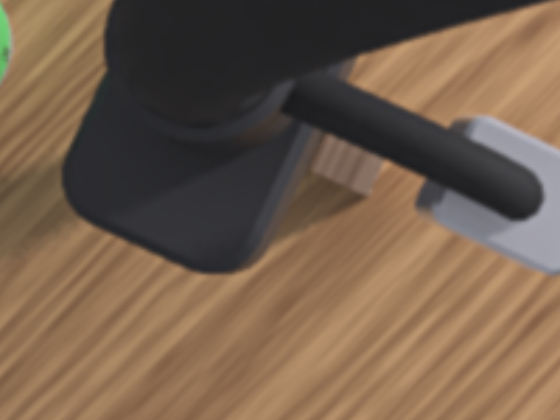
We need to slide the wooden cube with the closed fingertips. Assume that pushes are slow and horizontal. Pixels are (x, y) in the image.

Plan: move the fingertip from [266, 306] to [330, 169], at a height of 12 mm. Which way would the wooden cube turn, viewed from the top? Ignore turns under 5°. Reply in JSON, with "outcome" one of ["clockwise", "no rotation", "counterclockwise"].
{"outcome": "clockwise"}
